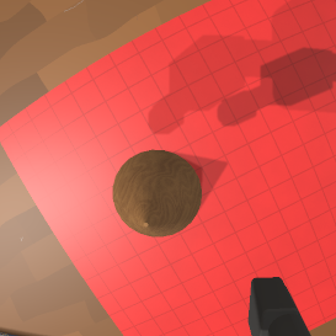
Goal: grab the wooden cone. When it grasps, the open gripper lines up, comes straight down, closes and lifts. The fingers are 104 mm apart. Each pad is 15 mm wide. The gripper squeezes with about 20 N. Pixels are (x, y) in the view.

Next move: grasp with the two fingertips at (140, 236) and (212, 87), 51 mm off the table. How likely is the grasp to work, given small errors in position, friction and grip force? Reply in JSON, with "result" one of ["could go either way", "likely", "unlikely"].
{"result": "likely"}
